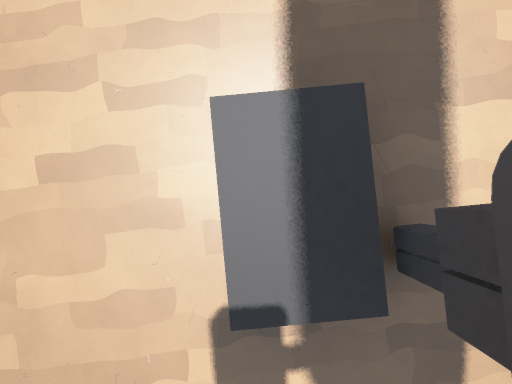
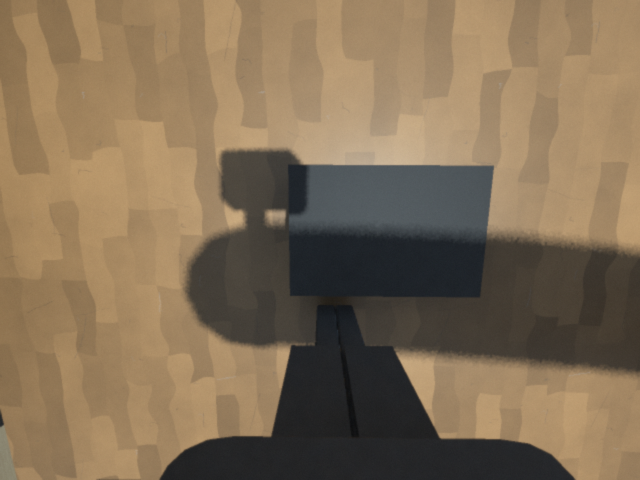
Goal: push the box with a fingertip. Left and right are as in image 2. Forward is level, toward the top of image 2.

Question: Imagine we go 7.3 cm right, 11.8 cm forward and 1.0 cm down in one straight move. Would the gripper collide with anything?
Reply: Yes.
